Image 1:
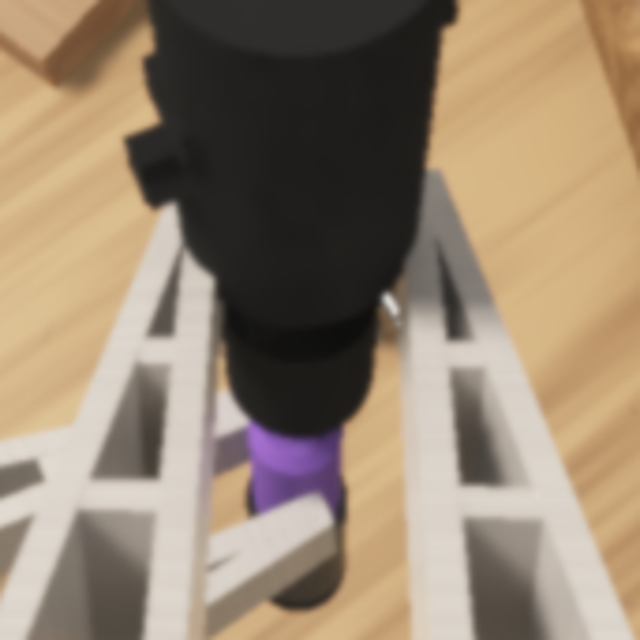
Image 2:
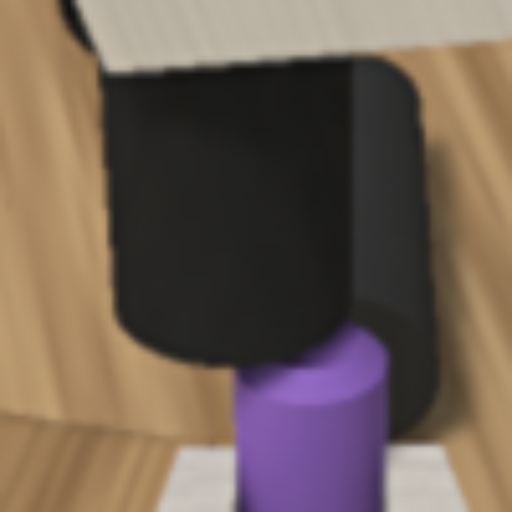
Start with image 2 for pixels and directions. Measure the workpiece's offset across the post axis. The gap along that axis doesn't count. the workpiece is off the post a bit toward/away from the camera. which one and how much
away, 2.8 mm
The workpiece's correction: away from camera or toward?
Toward the camera.
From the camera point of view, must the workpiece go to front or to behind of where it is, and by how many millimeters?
To front, 2.8 mm
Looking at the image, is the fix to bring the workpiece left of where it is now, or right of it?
The fix is to bring it right.
